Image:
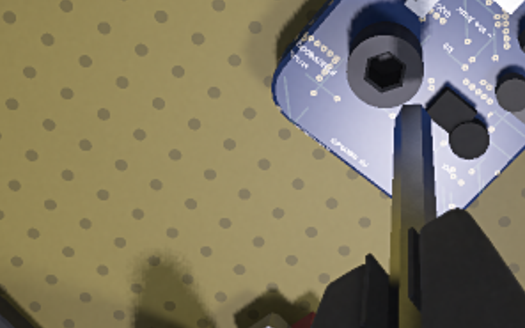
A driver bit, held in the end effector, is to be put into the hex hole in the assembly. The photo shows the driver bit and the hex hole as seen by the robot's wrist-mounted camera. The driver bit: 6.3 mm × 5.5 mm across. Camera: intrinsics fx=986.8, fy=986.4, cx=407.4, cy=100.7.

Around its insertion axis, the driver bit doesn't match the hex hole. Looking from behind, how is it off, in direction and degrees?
Clockwise by 15°
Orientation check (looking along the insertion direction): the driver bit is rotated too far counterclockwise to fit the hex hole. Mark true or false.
False
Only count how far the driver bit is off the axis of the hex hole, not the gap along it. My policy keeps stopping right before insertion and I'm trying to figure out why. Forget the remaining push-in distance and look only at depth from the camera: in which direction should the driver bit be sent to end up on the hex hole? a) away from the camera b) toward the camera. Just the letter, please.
b
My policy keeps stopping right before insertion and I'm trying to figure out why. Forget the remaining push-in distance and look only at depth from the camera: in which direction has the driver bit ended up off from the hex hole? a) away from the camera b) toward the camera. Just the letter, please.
a
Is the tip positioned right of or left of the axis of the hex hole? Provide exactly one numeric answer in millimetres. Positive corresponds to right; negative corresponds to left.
+5
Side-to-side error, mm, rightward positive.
5 mm
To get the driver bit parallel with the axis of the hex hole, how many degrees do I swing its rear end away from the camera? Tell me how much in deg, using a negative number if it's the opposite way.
0
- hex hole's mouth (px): [385, 72]
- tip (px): [412, 118]
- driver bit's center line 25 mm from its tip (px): [413, 181]
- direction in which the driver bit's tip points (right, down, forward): [0.00, -0.36, 0.93]
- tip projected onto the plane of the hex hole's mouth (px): [412, 94]
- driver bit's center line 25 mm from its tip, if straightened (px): [413, 182]
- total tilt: 0°
